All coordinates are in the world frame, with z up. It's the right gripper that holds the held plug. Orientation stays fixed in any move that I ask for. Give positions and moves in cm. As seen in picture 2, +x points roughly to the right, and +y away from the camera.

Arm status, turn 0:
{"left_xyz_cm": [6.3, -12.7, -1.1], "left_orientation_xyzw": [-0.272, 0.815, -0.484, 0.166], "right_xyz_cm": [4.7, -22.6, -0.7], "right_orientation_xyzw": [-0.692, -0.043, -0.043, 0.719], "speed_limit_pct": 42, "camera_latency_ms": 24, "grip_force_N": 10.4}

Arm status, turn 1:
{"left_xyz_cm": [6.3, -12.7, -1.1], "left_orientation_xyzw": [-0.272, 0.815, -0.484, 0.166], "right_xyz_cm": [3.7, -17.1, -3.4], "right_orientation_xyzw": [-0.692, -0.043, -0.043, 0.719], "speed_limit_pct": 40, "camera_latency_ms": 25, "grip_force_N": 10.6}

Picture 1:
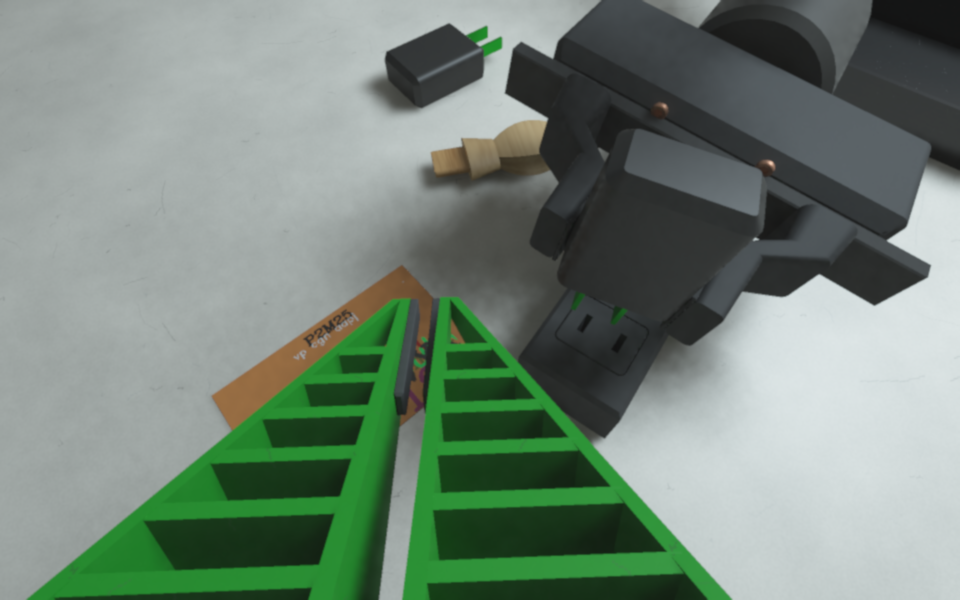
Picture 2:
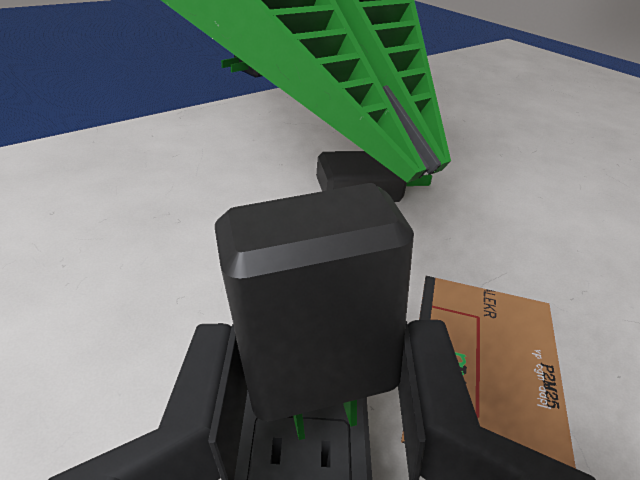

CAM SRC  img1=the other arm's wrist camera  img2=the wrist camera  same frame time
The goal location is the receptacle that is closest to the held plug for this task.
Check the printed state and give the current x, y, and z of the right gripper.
[3.7, -17.1, -3.4]

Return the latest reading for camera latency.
25 ms

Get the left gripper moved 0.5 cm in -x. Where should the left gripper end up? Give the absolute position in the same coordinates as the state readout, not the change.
[5.8, -12.7, -1.1]

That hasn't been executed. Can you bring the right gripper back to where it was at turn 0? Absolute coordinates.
[4.7, -22.6, -0.7]
